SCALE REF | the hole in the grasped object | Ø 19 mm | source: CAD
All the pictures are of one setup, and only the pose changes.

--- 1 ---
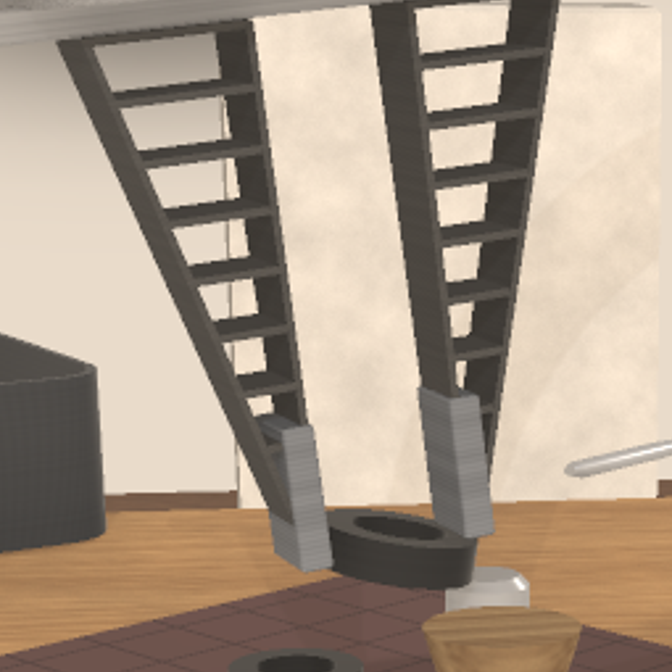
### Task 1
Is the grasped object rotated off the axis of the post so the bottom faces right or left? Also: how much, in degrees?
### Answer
Left, 9°
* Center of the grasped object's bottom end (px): (393, 569)
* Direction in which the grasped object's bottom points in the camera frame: [-0.17, 0.95, 0.28]

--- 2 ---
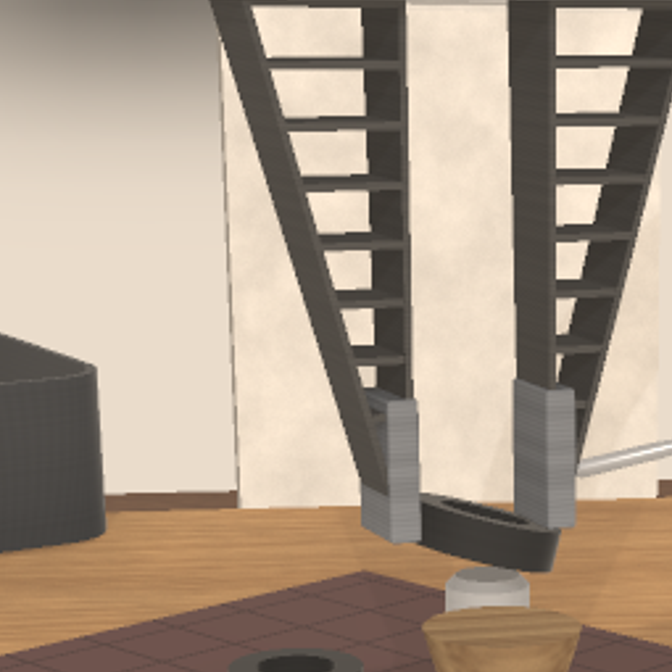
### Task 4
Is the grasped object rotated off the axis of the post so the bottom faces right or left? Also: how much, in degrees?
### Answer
Left, 14°
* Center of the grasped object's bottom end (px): (475, 552)
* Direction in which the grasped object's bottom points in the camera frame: [-0.25, 0.95, 0.18]

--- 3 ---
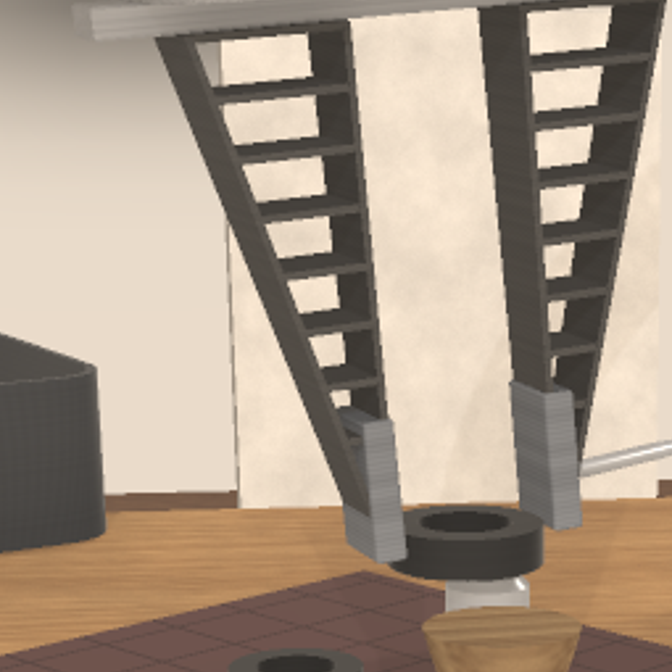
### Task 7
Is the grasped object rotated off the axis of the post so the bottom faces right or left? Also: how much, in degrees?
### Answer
0°
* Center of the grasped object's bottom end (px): (465, 562)
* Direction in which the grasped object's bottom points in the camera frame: [-0.02, 0.94, 0.33]

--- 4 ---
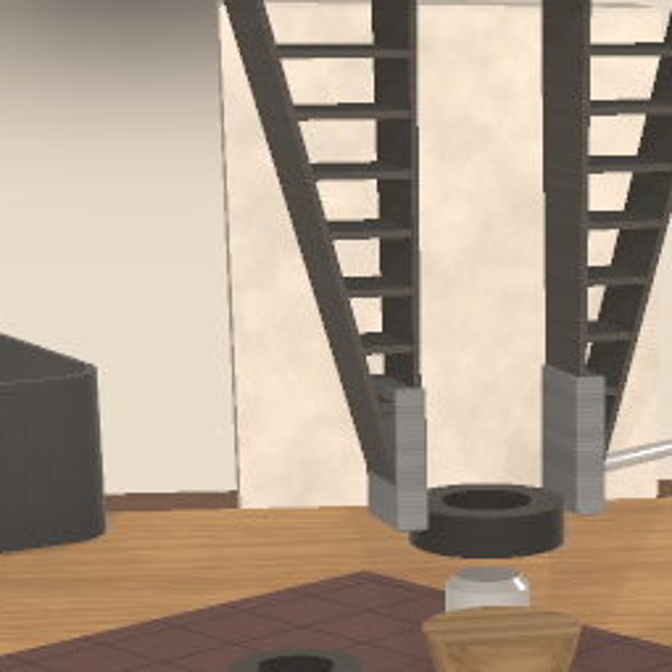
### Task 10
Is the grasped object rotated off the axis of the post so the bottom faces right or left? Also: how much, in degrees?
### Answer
0°
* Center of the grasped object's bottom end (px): (487, 540)
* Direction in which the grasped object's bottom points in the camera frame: [-0.02, 0.94, 0.33]

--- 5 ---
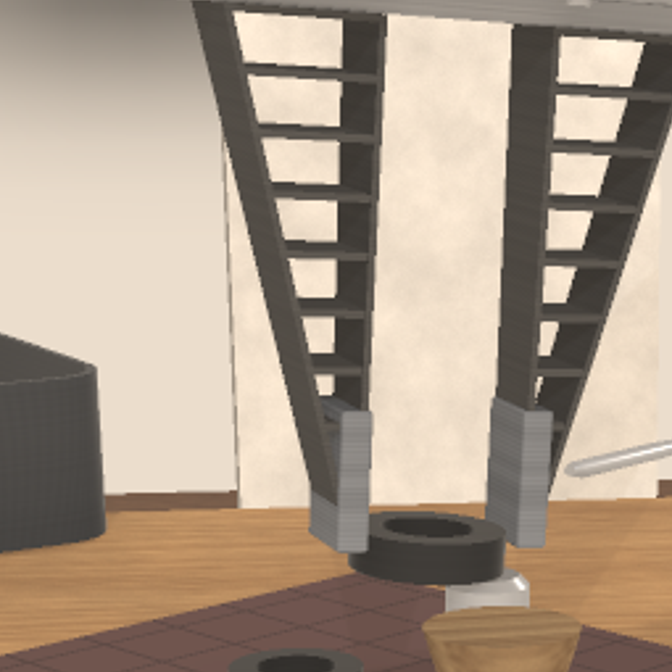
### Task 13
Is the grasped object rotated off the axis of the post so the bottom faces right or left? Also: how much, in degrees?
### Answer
Left, 4°
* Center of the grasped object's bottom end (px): (426, 567)
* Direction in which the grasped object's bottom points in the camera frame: [-0.08, 0.95, 0.30]
